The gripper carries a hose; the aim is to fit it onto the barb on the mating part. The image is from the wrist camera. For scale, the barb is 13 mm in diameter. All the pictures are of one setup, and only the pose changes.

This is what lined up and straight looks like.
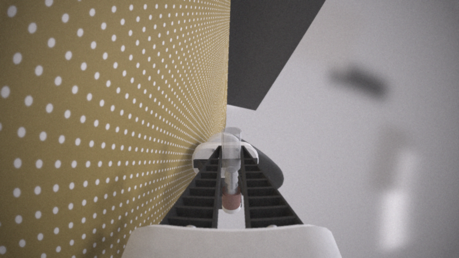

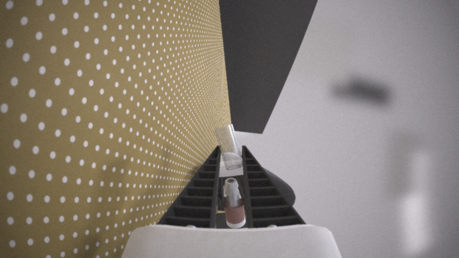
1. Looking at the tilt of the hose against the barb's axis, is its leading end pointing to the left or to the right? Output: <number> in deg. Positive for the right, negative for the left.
10

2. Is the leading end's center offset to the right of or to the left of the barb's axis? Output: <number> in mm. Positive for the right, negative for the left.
5
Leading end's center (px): [235, 166]
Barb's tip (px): [230, 180]
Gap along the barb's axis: 14 mm

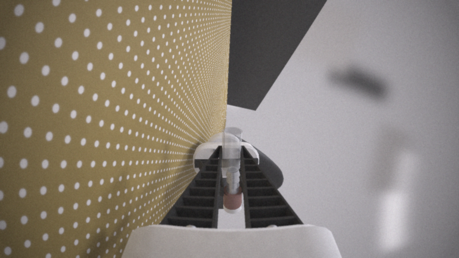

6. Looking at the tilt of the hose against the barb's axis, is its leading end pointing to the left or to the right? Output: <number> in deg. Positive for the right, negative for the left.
-2

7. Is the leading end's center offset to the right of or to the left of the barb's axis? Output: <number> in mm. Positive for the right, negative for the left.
-2
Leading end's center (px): [230, 167]
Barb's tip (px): [232, 169]
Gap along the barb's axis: 4 mm

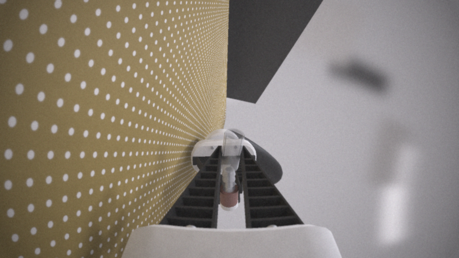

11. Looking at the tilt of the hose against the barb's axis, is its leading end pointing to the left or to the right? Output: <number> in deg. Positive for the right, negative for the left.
-7

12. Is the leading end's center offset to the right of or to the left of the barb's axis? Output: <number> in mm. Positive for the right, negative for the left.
1
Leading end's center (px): [229, 165]
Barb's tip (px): [228, 169]
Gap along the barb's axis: 6 mm

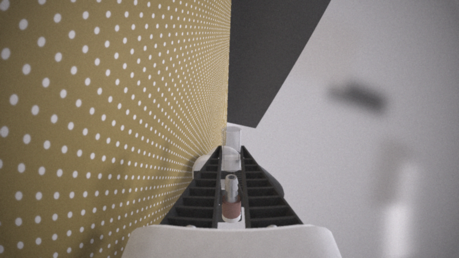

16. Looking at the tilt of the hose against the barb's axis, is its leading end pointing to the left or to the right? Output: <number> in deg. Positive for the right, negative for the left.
0

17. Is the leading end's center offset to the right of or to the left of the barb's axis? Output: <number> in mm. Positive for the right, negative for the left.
0
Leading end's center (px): [231, 167]
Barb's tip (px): [231, 177]
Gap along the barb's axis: 11 mm

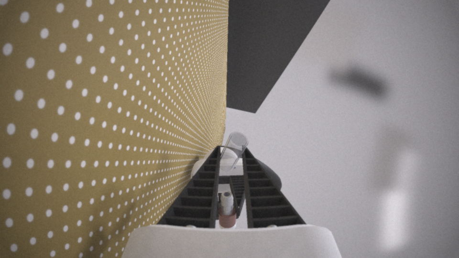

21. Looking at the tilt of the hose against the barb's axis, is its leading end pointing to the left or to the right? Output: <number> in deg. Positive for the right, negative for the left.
-17

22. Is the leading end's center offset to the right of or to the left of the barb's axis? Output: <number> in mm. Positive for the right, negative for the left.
0
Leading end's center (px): [225, 164]
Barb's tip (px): [226, 194]
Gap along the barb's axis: 31 mm

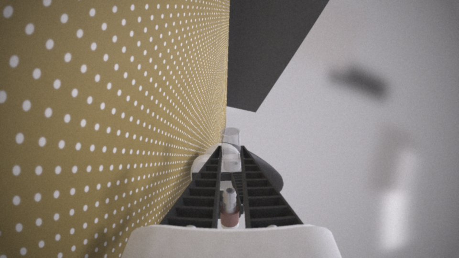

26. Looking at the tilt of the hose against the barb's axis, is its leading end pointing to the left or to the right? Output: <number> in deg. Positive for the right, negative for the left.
3

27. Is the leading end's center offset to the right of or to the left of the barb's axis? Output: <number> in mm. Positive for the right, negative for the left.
2
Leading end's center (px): [232, 166]
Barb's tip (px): [229, 190]
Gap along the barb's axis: 18 mm

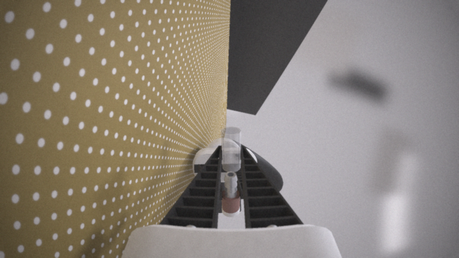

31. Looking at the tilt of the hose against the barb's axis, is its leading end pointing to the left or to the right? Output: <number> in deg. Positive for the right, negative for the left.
1

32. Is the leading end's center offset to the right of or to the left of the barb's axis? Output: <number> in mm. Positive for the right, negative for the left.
1
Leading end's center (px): [231, 167]
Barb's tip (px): [230, 174]
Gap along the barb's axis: 12 mm
